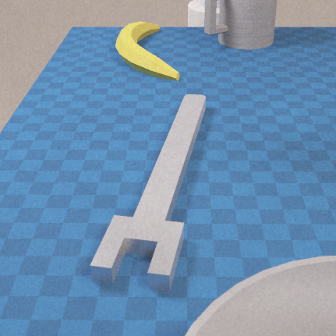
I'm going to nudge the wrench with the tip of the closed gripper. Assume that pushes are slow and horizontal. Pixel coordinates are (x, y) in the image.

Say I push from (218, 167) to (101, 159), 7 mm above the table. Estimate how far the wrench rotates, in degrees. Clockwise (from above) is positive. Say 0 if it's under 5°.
-28
